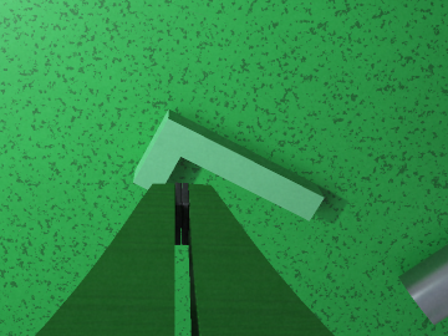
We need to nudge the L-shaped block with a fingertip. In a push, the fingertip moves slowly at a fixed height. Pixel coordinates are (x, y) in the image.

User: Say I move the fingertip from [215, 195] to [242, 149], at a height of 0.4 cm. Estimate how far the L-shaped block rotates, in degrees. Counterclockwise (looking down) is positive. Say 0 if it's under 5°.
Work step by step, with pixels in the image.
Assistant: In the image, it goes mostly up.
The center of mass is at [221, 164]. Projected to the push's height, it's at [220, 160].
The push's line passes right of the center of mass.
Pushing up, right of the center of mass, turns it counterclockwise.
Answer: 27
